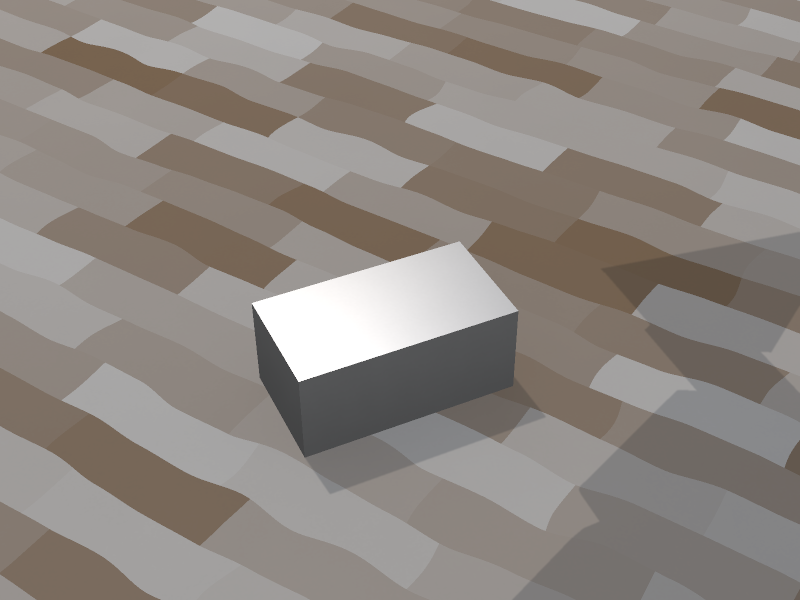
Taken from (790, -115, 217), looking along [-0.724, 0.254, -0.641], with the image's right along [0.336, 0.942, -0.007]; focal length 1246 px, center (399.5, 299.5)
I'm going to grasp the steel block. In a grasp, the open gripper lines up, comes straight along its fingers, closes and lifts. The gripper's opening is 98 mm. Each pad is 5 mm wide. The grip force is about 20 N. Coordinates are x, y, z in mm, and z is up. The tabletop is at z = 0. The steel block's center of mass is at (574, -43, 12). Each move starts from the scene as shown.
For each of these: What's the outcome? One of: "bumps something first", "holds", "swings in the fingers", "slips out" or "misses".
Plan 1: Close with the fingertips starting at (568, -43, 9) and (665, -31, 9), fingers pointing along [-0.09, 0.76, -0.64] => bumps something first
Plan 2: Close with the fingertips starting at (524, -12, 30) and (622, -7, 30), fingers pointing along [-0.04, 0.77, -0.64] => misses
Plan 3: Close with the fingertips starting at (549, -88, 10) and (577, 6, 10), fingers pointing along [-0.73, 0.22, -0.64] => holds
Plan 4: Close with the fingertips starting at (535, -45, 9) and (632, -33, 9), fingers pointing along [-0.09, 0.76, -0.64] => holds
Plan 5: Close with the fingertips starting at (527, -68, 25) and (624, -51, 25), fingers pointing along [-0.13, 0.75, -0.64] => holds
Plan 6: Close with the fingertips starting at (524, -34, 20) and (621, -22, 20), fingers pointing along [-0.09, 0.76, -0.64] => holds
